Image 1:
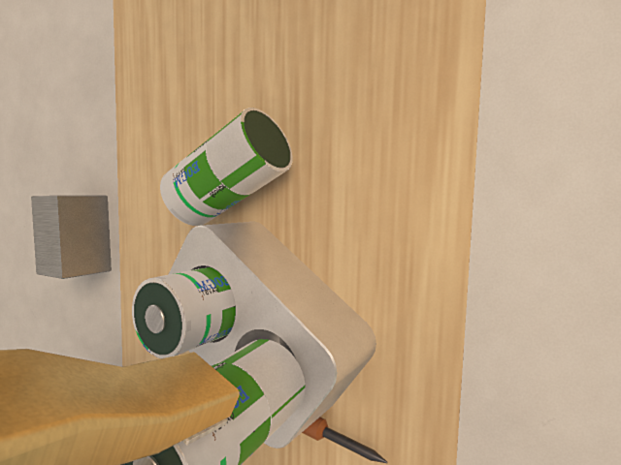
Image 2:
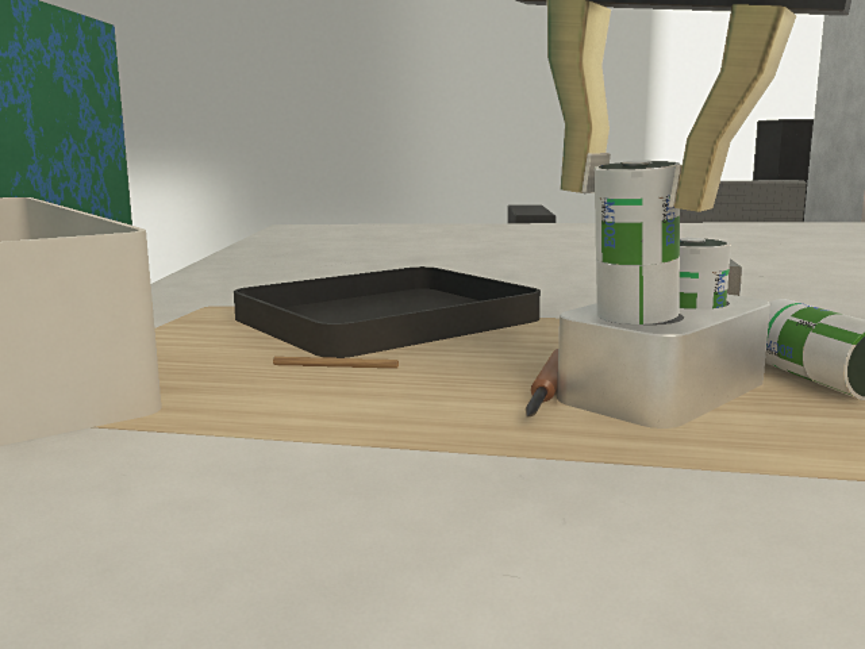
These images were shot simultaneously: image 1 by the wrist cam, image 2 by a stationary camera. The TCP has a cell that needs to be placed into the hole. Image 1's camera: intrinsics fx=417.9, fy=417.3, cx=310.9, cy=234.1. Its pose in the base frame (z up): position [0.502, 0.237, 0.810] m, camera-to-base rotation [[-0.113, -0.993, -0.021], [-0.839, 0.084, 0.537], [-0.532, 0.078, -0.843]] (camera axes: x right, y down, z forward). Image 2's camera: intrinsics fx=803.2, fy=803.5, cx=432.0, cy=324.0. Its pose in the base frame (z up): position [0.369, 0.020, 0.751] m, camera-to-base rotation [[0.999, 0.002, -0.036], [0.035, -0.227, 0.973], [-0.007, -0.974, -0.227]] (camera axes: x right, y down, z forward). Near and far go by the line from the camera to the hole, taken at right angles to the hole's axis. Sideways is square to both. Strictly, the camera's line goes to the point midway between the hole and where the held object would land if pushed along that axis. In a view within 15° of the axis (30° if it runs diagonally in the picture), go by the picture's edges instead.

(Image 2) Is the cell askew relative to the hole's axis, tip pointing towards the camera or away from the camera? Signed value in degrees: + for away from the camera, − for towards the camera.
3.6
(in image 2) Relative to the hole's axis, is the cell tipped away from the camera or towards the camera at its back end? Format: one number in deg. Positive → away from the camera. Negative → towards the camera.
-3.6
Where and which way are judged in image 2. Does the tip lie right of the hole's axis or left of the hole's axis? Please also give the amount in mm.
1.0 mm left
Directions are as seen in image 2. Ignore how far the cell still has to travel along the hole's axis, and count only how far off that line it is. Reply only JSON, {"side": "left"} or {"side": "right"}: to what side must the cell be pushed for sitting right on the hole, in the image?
{"side": "right"}
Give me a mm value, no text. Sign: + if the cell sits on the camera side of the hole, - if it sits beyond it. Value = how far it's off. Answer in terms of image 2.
4.1
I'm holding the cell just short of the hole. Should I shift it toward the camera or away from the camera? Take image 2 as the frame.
I should shift it away from the camera.
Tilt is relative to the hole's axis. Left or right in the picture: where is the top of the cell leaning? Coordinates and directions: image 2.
Left
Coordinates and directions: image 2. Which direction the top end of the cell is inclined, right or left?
It is inclined to the left.
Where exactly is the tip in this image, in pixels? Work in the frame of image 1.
(270, 377)
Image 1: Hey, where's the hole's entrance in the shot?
(265, 371)
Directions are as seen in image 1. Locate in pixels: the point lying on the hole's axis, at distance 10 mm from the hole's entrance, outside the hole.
(249, 379)
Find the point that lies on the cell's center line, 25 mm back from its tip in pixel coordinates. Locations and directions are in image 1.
(231, 407)
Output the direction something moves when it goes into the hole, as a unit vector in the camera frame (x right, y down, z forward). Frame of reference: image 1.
[0.53, -0.08, 0.84]
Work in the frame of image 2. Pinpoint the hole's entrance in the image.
(639, 315)
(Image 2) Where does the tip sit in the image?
(637, 314)
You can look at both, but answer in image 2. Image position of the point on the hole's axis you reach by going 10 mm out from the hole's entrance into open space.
(641, 291)
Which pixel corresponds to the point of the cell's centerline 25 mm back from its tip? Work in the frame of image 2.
(637, 254)
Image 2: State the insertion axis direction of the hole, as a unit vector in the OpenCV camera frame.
[0.01, 0.97, 0.23]
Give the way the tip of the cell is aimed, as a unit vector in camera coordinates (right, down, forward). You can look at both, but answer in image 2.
[0.07, 0.96, 0.27]
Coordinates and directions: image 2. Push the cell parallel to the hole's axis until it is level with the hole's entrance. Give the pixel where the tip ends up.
(637, 317)
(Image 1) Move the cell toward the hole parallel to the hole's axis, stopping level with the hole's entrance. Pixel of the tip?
(272, 376)
